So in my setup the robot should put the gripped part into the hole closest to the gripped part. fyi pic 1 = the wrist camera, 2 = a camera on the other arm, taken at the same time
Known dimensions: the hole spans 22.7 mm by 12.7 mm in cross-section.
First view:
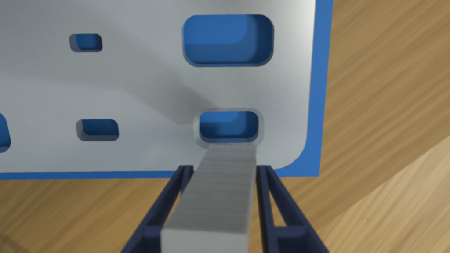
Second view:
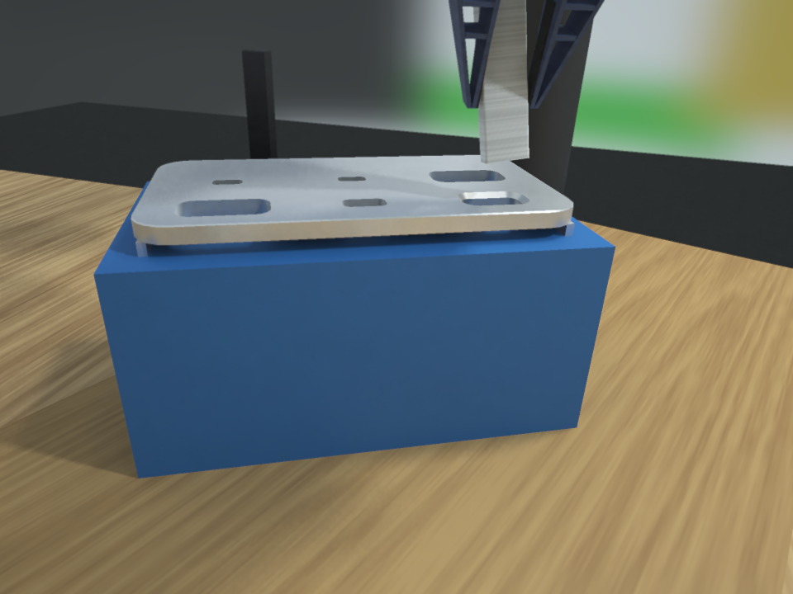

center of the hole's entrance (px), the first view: (228, 128)
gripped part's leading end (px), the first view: (233, 154)
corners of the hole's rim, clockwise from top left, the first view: (197, 113), (259, 112), (258, 144), (199, 144)
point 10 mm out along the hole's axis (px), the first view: (229, 138)
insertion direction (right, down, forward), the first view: [0.00, -0.33, 0.94]
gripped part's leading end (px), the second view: (504, 159)
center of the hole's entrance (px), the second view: (493, 198)
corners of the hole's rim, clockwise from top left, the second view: (459, 194), (514, 192), (527, 202), (469, 204)
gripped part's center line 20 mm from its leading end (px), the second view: (502, 101)
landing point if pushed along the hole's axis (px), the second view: (499, 200)
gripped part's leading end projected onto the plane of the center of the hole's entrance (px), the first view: (232, 137)
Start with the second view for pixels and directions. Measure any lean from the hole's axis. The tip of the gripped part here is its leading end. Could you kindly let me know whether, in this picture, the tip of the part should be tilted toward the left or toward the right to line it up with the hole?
The tip should be tilted toward the left.
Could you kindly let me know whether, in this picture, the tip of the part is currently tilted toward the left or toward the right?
The tip is tilted toward the right.
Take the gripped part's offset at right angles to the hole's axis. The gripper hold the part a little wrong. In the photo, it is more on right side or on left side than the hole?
Right side
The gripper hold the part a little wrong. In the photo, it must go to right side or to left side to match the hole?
Left side
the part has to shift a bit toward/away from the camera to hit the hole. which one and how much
away, 2.7 mm
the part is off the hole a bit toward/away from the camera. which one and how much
toward, 2.7 mm
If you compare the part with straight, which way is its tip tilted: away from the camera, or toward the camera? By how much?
Toward the camera, 3 degrees
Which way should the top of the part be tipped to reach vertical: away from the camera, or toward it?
toward
